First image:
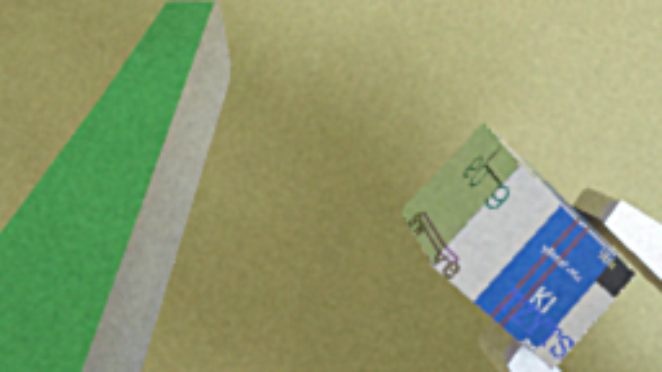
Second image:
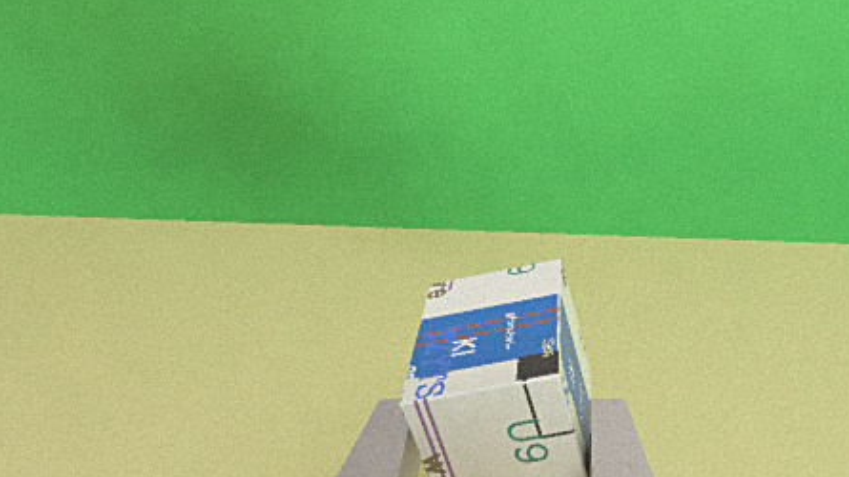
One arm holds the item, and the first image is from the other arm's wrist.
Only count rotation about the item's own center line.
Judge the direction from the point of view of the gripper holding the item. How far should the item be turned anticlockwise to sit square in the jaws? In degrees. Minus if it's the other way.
-13
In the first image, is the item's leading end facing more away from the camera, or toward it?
toward
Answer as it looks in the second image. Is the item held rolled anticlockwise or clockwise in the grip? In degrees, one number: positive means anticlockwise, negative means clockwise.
+13
